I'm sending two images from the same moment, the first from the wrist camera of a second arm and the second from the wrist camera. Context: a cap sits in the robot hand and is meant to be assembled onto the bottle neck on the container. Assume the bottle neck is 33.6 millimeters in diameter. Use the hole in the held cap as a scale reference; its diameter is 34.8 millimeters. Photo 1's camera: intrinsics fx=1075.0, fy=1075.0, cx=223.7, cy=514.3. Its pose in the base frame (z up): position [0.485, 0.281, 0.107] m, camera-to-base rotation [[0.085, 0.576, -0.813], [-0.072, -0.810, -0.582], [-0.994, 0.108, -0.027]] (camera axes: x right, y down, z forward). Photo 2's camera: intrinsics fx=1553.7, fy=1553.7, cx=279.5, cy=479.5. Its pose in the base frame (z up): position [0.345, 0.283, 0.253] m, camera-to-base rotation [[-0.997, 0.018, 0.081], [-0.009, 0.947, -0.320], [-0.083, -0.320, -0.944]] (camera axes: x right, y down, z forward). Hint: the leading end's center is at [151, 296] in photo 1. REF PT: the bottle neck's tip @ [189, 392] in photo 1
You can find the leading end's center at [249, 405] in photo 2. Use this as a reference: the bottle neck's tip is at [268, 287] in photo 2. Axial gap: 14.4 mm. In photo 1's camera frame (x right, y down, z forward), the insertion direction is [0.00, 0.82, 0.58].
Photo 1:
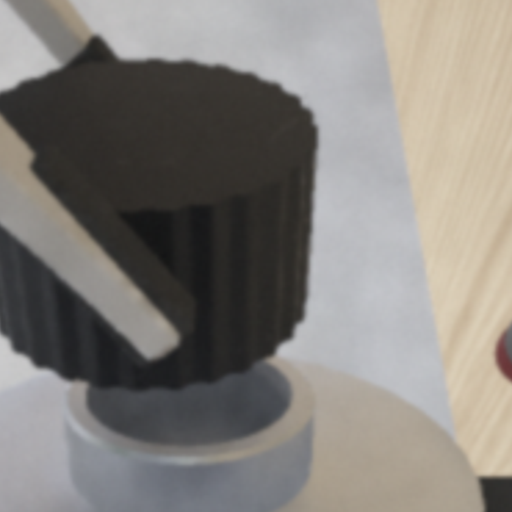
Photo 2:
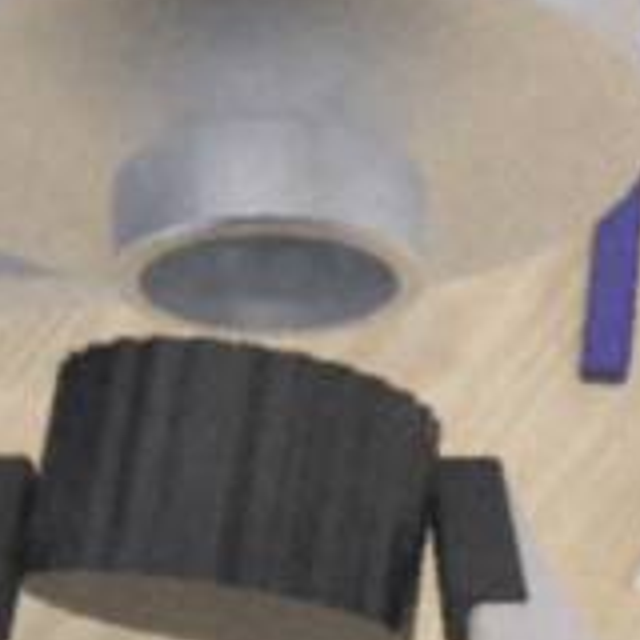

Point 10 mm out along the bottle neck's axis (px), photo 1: [187, 322]
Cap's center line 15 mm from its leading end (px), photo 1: [145, 183]
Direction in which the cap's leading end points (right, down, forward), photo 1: [0.00, 0.72, 0.69]
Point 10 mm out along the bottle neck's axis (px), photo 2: [268, 378]
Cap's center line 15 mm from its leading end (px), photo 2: [225, 551]
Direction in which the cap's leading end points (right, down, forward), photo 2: [0.15, -0.96, 0.25]
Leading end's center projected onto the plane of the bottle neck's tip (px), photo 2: [250, 271]
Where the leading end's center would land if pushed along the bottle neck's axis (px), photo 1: [155, 398]
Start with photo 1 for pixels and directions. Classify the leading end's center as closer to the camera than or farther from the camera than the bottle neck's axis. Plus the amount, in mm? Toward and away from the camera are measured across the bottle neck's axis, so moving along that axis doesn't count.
2 mm closer
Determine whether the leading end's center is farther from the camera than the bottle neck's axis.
No
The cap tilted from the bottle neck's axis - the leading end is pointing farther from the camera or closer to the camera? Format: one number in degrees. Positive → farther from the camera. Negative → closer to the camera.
8.6
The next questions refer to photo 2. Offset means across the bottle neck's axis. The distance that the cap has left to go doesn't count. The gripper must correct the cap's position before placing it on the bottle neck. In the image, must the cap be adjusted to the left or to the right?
To the right
